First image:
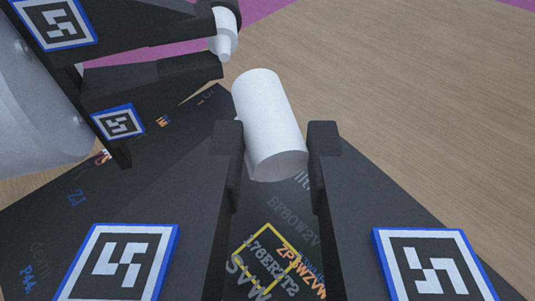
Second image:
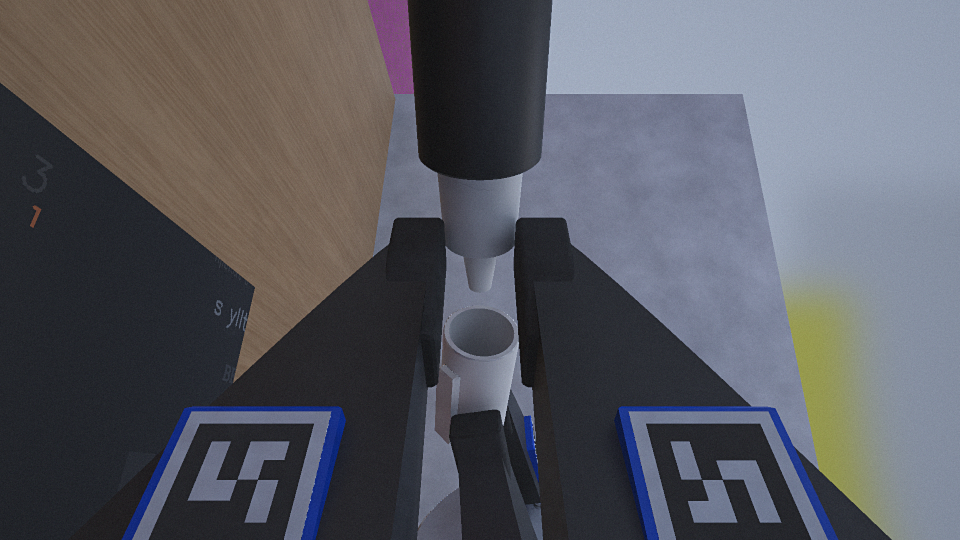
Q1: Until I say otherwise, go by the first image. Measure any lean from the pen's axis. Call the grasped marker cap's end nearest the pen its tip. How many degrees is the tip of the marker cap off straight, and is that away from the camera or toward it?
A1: 5°, toward the camera

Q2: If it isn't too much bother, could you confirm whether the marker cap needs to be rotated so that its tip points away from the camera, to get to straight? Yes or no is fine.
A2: Yes

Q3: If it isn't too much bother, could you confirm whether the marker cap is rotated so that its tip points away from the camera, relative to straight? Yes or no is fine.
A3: No

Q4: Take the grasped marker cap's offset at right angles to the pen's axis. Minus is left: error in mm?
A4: 9.9 mm

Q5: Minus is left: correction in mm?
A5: -9.9 mm

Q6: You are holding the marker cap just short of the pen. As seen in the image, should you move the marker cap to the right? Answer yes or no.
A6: No

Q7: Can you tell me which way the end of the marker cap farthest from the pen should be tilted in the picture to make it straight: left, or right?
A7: Left
